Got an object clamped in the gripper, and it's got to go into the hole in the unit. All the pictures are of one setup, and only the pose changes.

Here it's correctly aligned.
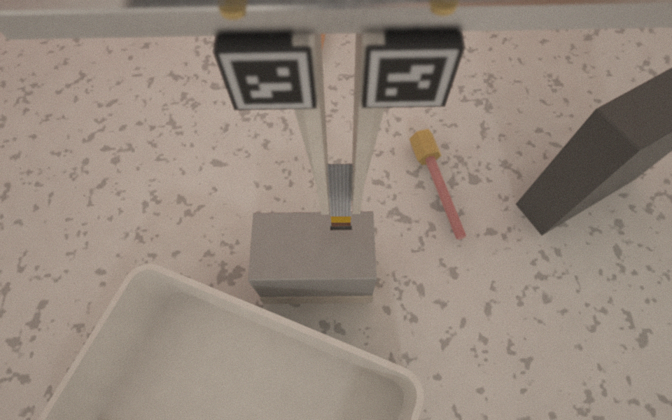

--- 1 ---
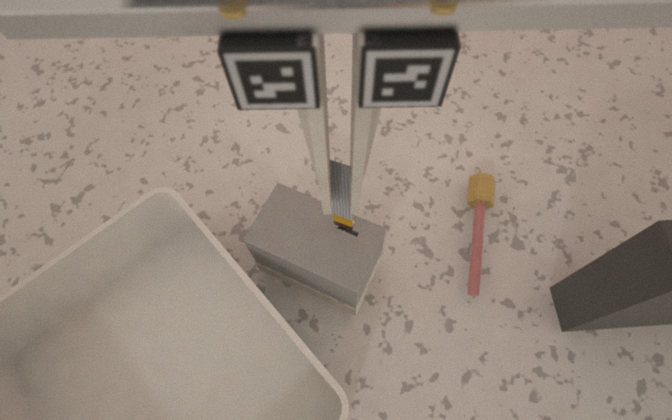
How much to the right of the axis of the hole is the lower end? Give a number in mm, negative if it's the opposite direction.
-2

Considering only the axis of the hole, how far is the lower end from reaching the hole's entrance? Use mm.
0 mm

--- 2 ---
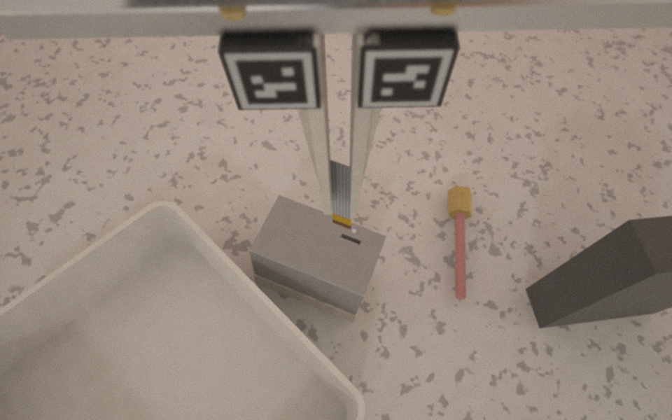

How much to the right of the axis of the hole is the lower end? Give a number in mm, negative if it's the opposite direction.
-5

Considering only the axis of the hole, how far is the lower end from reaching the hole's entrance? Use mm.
10 mm

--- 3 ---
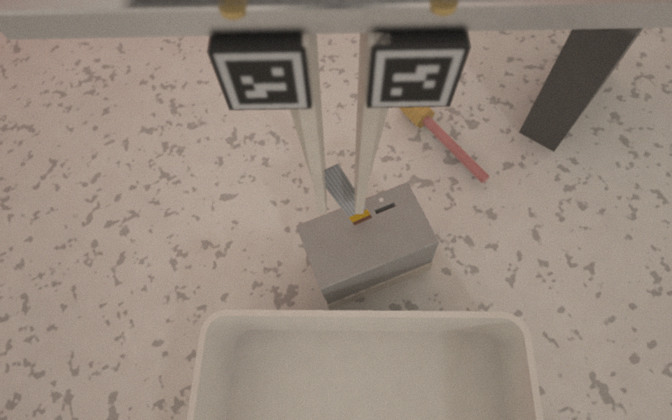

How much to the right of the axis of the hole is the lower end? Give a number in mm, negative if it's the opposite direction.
-10

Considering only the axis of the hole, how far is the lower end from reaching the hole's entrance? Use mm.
2 mm

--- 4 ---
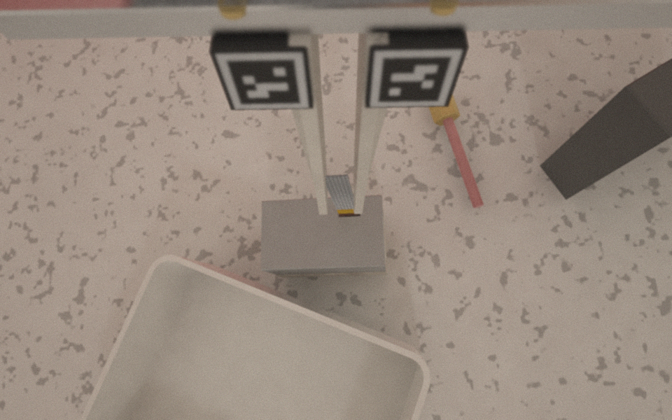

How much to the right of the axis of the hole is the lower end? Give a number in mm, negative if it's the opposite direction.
0

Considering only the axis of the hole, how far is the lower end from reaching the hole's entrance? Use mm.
Unclear when looking along the axis: probably 0 to 6 mm. A side view would settle it.

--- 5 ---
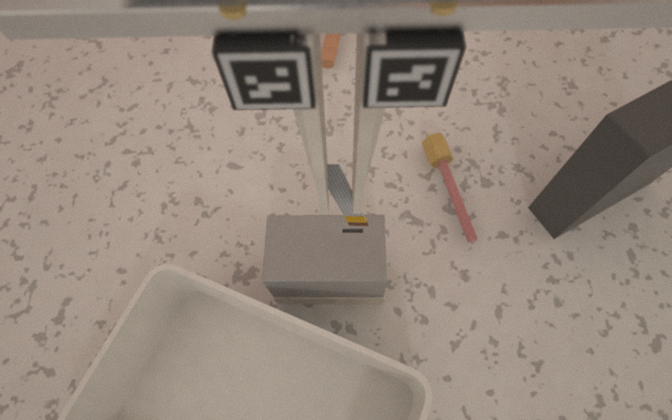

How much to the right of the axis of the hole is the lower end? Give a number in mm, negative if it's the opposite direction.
3

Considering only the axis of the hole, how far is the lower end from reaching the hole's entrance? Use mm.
8 mm
